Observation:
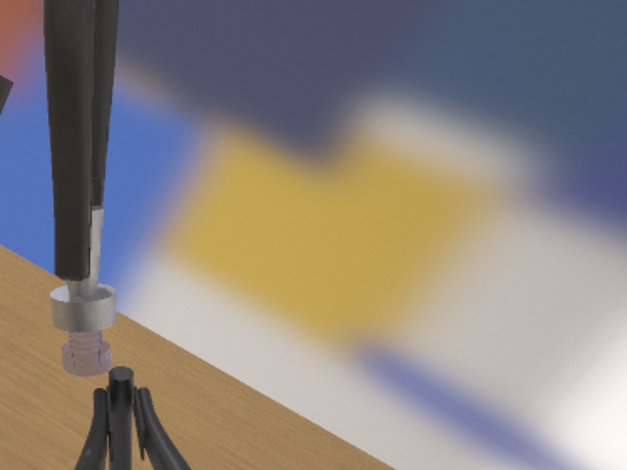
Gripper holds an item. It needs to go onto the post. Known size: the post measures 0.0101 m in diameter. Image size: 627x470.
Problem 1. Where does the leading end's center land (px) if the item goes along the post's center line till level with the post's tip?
[87, 369]

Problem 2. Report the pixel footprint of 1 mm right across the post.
2.5

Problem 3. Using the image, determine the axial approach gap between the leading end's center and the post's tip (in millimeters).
1.3 mm

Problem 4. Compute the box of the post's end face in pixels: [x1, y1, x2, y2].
[108, 366, 133, 380]

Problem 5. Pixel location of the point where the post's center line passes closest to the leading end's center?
[121, 370]

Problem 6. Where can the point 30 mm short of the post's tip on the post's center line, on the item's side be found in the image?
[121, 305]

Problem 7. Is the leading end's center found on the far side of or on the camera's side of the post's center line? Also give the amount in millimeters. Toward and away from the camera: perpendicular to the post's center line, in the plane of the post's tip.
far side, 3.2 mm

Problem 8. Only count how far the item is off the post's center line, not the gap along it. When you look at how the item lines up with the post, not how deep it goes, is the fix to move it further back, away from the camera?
No

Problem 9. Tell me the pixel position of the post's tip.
[121, 373]

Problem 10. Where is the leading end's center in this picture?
[87, 366]

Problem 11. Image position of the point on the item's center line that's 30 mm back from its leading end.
[83, 295]

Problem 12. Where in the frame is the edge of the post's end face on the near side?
[121, 380]

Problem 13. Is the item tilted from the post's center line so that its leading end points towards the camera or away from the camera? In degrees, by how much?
towards, 7 deg

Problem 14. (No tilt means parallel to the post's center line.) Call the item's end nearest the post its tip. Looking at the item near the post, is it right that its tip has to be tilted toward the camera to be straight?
No

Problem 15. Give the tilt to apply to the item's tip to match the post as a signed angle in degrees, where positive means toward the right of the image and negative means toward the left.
-2°

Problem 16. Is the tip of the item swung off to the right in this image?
Yes.
